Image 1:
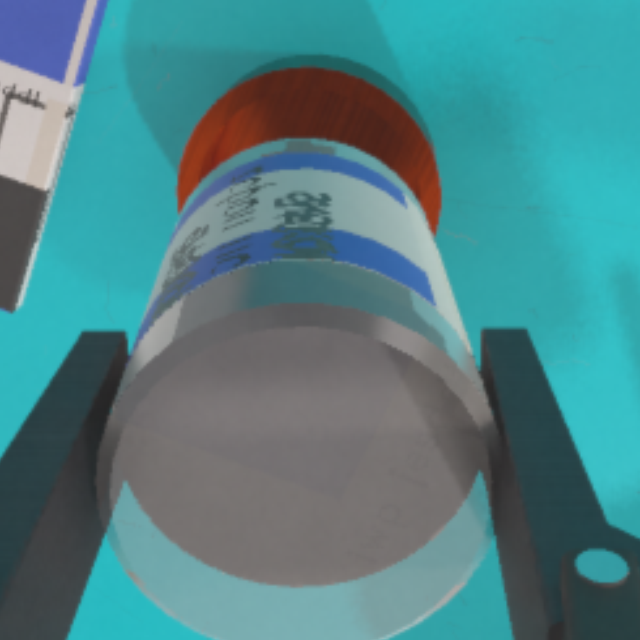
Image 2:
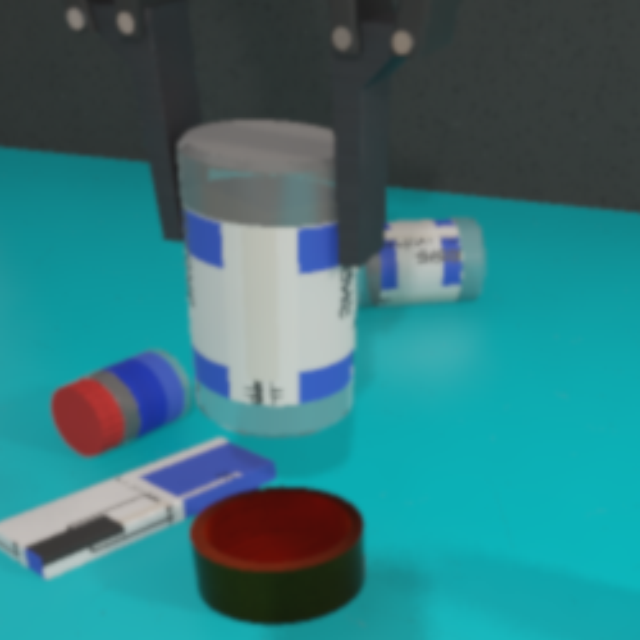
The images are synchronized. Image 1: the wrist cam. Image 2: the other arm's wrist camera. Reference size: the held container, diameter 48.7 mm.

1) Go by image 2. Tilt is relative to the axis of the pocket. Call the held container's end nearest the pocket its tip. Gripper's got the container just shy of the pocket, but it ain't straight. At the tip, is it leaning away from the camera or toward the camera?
Away
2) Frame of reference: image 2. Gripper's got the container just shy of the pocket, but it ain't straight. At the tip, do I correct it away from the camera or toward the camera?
Toward
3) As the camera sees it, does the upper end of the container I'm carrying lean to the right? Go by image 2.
Yes
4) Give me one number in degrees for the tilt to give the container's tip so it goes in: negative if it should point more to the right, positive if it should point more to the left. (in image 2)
-2.9°
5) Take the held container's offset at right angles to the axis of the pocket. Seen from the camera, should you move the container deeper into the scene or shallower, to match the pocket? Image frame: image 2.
Deeper
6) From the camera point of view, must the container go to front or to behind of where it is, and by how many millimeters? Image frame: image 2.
To behind, 1.3 mm
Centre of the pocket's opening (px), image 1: (308, 199)
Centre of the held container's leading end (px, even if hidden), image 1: (302, 263)
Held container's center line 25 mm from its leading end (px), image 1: (302, 318)
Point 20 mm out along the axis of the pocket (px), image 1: (300, 225)
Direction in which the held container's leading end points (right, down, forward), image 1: [-0.03, -0.34, 0.94]
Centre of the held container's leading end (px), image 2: (275, 403)
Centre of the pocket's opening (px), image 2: (277, 525)
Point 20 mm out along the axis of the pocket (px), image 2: (273, 472)
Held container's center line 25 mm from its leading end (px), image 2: (273, 327)
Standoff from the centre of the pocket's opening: 44.6 mm
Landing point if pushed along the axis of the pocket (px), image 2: (284, 526)
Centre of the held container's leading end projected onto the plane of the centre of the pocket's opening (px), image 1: (319, 199)
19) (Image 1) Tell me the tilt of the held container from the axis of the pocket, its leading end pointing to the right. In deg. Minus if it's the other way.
-5.3
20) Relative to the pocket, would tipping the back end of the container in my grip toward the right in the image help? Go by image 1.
No
